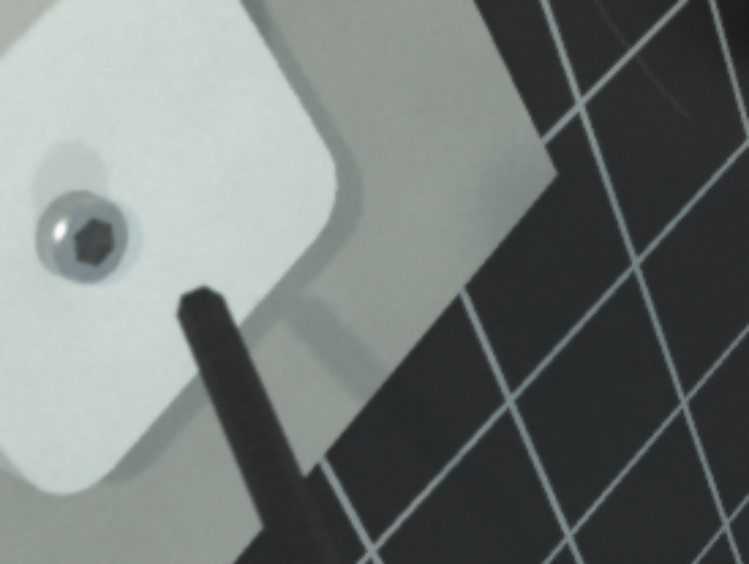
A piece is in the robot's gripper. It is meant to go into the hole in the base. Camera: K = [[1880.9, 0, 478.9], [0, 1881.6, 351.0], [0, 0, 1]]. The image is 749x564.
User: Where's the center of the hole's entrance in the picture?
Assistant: (94, 242)
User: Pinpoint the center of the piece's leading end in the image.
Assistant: (198, 303)
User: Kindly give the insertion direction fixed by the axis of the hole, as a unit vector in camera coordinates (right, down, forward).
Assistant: [-0.72, -0.27, 0.64]
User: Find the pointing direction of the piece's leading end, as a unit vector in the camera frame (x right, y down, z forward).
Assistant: [-0.36, -0.62, 0.69]
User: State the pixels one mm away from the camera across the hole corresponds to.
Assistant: 8.6
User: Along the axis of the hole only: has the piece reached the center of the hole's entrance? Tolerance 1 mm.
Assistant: no
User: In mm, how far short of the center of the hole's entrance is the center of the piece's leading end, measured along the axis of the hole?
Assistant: 14.9 mm
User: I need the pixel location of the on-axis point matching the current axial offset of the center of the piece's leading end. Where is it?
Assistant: (193, 282)
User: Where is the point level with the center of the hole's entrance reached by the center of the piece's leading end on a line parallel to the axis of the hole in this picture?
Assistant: (99, 262)
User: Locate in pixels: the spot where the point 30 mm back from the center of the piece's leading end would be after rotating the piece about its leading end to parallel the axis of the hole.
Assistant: (437, 402)
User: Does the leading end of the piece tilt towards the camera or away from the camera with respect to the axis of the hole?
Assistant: away
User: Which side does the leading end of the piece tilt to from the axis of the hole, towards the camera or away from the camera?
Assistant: away
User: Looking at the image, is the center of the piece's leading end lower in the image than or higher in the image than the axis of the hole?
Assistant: lower
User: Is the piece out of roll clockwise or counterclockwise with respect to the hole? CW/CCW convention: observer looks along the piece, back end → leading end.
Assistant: clockwise
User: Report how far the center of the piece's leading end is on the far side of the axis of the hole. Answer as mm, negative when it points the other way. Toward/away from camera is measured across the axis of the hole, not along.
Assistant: 1.5
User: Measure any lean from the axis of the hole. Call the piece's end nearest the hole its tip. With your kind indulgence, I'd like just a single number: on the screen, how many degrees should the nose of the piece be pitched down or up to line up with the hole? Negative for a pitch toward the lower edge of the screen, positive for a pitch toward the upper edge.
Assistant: -27°
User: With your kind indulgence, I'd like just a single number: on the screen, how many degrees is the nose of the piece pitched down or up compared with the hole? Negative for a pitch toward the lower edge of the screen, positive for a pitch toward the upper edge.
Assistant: +27°
